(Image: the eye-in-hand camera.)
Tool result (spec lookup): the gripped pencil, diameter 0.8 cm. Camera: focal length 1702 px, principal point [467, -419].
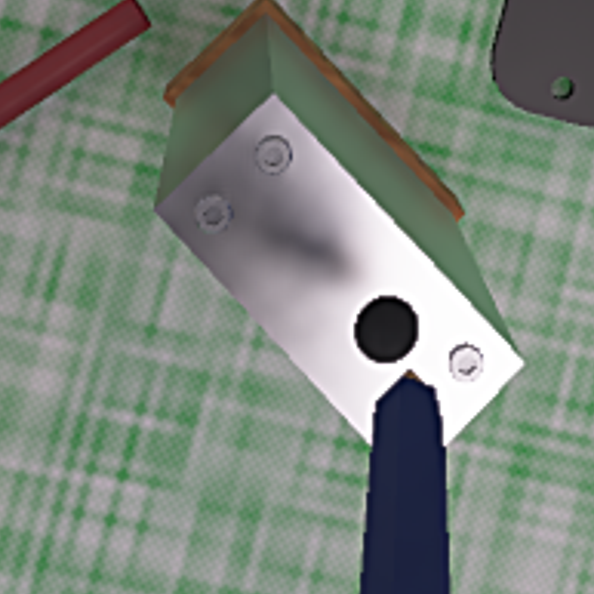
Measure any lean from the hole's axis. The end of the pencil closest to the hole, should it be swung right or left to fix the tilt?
It should be swung left.

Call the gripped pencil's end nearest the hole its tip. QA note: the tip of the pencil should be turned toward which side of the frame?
Left

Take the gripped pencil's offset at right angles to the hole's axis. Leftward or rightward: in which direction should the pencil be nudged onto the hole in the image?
Leftward

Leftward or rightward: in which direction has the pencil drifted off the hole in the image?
Rightward

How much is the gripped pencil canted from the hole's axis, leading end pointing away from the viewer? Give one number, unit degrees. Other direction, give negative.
2

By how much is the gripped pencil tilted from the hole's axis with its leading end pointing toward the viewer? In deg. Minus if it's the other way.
-2

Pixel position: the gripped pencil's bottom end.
[410, 371]

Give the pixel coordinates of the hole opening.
[387, 329]

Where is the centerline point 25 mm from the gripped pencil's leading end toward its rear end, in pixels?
[408, 455]

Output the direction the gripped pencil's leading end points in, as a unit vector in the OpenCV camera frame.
[-0.03, 0.12, 0.99]

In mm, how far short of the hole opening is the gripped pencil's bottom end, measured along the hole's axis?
15.8 mm

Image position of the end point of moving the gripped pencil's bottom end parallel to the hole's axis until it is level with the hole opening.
[398, 328]

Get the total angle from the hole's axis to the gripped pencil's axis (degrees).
6

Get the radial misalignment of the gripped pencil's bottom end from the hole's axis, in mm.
1.4
